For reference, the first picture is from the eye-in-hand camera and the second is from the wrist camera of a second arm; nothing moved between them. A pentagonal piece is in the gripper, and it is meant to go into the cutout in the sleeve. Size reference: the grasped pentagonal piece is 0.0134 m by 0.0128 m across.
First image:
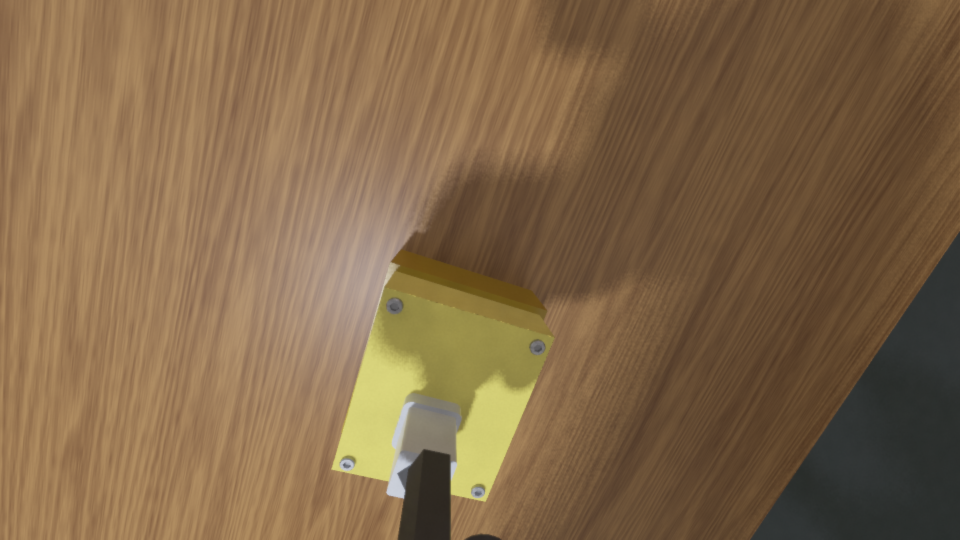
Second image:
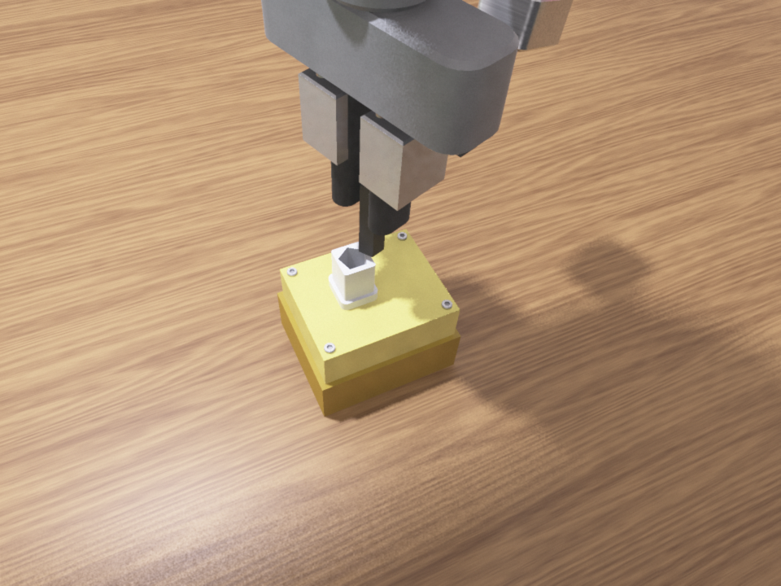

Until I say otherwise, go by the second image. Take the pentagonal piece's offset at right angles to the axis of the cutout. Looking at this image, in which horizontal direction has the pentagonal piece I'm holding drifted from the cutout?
To the right.
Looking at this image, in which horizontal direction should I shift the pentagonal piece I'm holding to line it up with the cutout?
To the left.
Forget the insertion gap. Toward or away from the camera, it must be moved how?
Toward the camera
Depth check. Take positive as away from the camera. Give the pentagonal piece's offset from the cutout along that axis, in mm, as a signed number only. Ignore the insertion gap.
+3.5
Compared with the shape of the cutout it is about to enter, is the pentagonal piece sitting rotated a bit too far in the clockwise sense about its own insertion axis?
No
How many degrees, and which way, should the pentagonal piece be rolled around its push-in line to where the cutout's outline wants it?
19° clockwise.
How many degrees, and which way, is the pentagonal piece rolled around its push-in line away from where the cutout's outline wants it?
19° counterclockwise.
